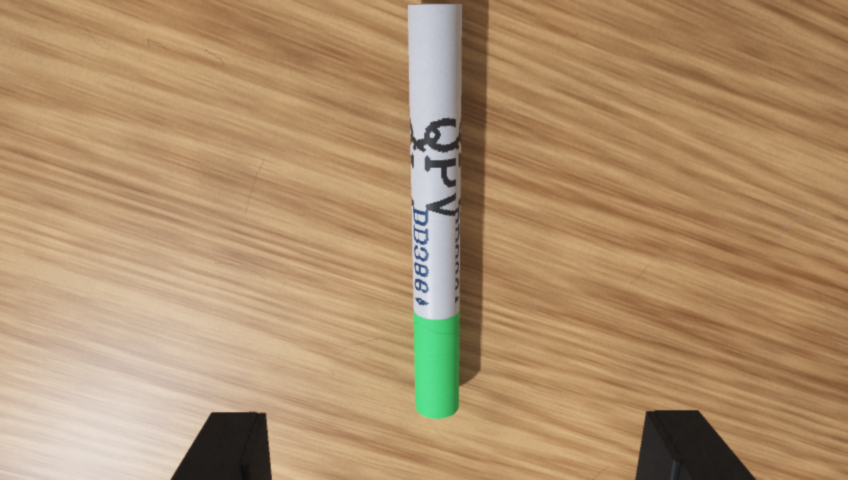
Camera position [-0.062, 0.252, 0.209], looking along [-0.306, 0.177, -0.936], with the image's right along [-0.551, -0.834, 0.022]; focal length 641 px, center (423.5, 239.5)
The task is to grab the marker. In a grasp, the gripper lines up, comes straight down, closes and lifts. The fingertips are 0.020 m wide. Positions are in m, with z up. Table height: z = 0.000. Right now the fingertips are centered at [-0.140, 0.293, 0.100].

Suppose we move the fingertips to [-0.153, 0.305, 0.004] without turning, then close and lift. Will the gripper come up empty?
No

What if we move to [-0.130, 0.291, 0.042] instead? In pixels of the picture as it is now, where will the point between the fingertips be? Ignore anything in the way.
[429, 291]

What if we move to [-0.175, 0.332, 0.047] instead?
[398, 474]

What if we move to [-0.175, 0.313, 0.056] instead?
[450, 463]

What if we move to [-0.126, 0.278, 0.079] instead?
[471, 320]

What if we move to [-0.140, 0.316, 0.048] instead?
[375, 370]
